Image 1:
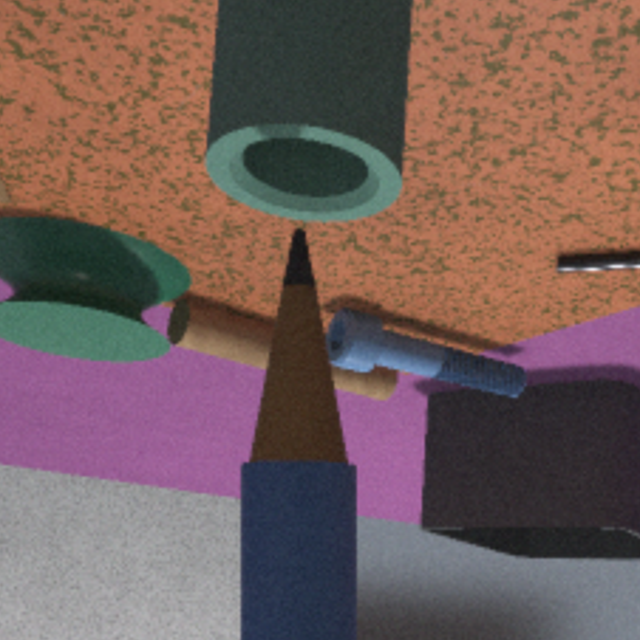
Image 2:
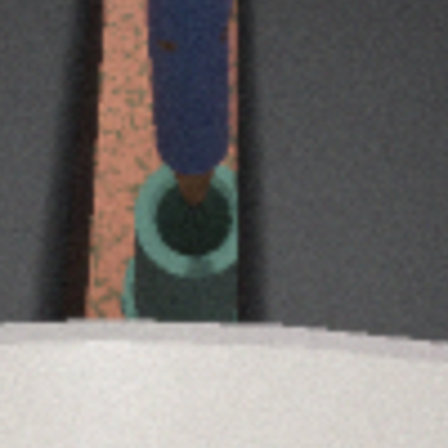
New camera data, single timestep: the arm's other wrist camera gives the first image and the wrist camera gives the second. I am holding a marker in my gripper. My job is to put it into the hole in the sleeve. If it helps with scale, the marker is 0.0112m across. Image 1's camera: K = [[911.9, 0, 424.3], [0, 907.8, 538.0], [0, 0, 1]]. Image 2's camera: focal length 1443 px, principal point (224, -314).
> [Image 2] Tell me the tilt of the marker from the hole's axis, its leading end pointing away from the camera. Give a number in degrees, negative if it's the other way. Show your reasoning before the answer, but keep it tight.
If it were straight, the marker would be seen about 20° from end-on
It's seen about 26° from end-on
Its back end leans 26 - 20 = 6° away from the camera, so its leading end points toward the camera
Final answer: -6
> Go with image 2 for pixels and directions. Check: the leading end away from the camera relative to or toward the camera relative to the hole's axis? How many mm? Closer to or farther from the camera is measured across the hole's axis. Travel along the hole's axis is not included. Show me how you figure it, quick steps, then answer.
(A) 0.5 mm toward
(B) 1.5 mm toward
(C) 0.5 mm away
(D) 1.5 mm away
Image 2: leading end at (195, 210), hole at (194, 215)
Image 1: leading end at (299, 230), hole at (304, 178)
Let g be the gap along the axis, d the offset away from image 2's camera, and s the offset to the right in image 2
s ≈ 0.1 mm
In image 2 it looks 0.7 mm out along the axis: 0.34 g + 0.94 d = 0.7
In image 1 it looks 4.8 mm out along the axis: 0.89 g + 0.45 d + 0.03 s = 4.8
Solving: g = 6.1 mm, d = -1.5 mm
Final answer: B
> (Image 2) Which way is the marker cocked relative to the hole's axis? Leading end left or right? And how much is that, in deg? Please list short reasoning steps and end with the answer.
Leading end at (195, 210)
50 mm back along its center line: (189, 37)
If it were straight, that would be at (209, 73)
The difference has a component of 23.4 px left
At about 7.61 px/mm, that's 23.4 / 7.61 = 3.1 mm
Its back end leans asin(3.1 / 50) = 4° that way, so its leading end points right
Final answer: Right, 4 deg
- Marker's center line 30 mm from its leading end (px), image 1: (299, 540)
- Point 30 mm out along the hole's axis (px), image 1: (284, 476)
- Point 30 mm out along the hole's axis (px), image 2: (201, 141)
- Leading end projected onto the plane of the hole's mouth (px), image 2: (193, 224)
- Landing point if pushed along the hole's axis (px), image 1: (303, 170)
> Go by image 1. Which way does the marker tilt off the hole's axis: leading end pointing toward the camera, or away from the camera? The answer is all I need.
Toward
